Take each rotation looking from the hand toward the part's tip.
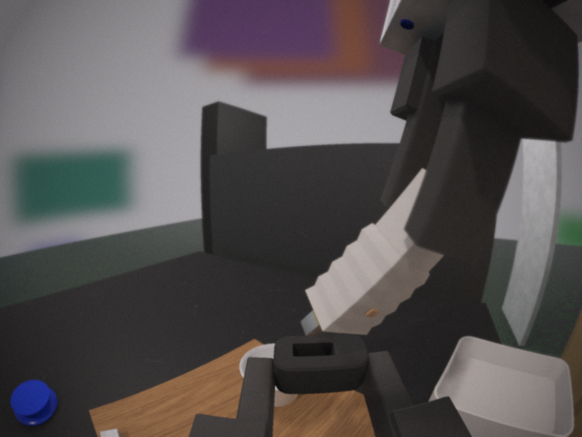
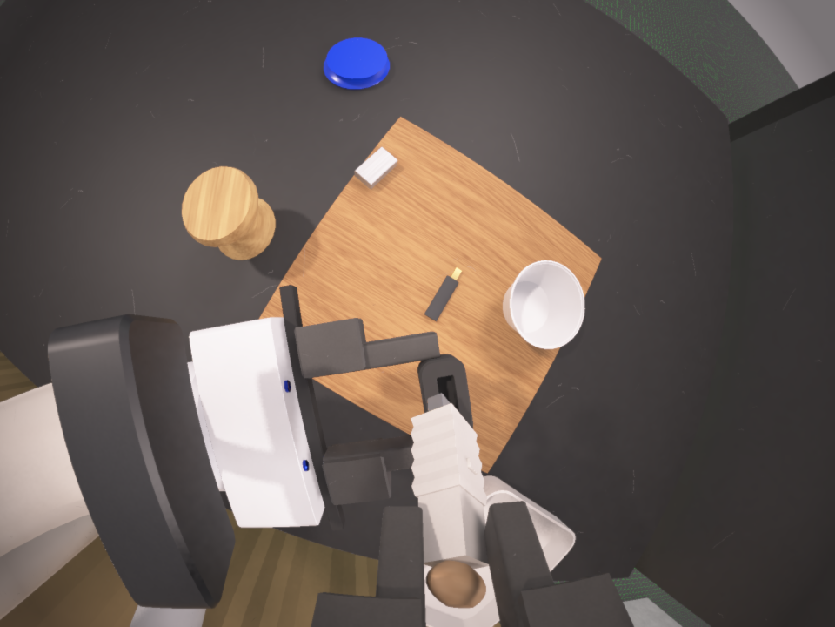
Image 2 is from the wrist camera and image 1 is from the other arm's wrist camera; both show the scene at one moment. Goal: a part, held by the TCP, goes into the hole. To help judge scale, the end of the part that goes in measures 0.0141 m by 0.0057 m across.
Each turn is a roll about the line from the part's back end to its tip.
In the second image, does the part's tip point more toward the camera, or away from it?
away
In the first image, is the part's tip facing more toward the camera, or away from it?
away
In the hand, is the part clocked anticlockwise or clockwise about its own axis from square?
anticlockwise
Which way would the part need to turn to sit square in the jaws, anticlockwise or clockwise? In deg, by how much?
30° clockwise
